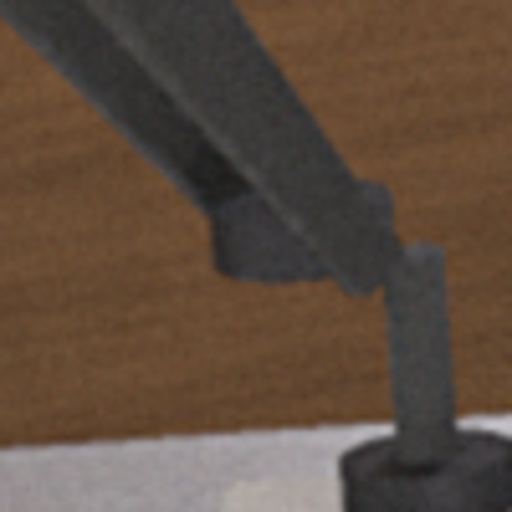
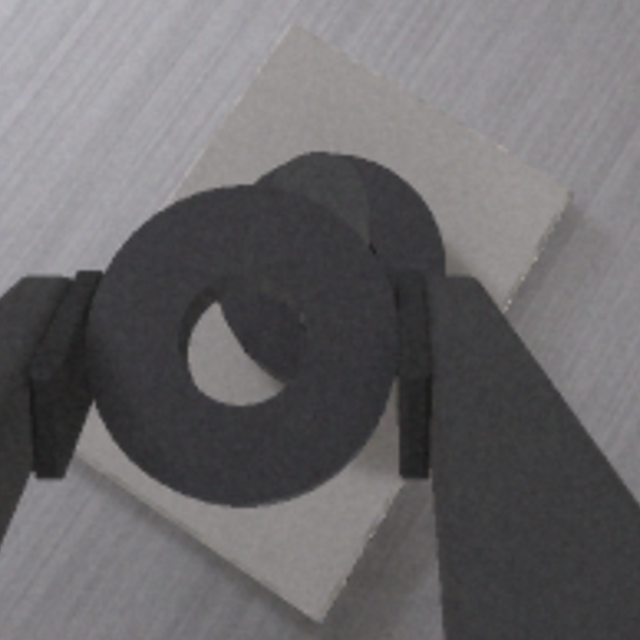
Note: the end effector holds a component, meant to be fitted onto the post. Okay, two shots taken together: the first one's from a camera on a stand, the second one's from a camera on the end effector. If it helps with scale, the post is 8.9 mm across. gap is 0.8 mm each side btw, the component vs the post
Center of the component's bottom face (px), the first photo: (305, 258)
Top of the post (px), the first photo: (412, 251)
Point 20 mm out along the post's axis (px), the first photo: (401, 116)
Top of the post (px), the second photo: (317, 198)
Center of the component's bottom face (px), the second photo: (248, 352)
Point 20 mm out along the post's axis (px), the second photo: (306, 136)
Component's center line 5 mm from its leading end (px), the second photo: (245, 344)
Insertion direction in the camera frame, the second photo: [0.01, 0.38, 0.93]
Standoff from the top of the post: 0.6 mm
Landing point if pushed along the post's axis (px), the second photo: (249, 353)
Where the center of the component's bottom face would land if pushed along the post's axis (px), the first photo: (305, 262)
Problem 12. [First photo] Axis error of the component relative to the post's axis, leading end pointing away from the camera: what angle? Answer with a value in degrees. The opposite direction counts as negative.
+2
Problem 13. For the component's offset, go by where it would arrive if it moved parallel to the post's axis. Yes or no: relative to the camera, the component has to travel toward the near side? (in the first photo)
No
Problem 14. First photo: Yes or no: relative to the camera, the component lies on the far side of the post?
No
